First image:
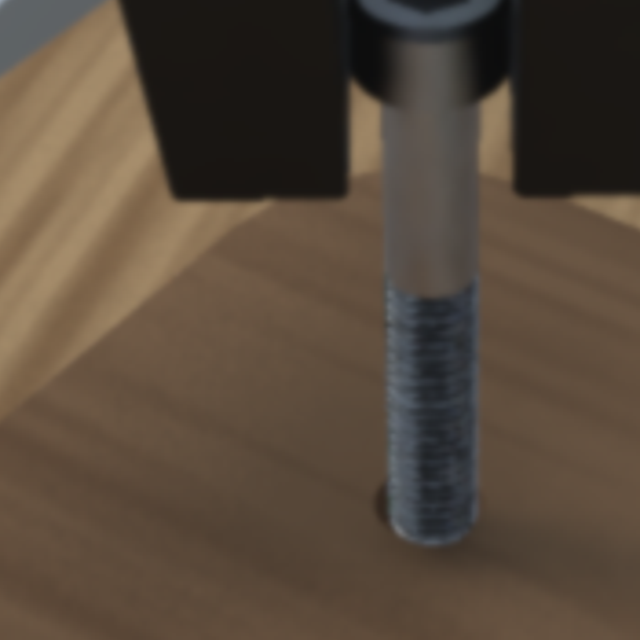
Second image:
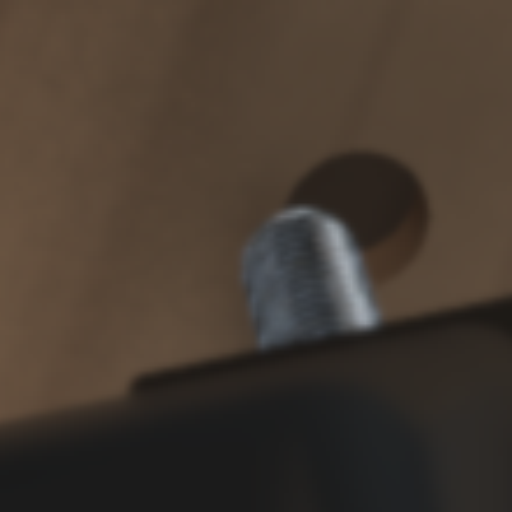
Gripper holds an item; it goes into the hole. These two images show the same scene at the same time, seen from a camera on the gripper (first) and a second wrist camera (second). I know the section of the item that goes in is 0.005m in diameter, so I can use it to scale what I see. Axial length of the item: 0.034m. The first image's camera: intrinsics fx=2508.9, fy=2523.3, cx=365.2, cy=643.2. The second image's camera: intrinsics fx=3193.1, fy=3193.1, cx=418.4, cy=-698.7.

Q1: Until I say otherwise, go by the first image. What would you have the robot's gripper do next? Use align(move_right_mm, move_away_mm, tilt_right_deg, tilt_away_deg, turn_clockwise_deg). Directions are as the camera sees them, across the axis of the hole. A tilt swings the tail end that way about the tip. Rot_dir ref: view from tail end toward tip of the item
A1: align(-0.2, 2.7, 0, 0, 0)
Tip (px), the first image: (433, 517)
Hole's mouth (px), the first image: (429, 502)
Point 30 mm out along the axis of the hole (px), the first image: (425, 50)
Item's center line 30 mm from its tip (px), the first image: (430, 57)
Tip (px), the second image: (299, 260)
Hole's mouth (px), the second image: (355, 221)
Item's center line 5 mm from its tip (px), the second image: (316, 320)
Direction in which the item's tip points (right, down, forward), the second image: [-0.17, -0.18, 0.97]
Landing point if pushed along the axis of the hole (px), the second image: (294, 245)
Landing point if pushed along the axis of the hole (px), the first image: (433, 535)
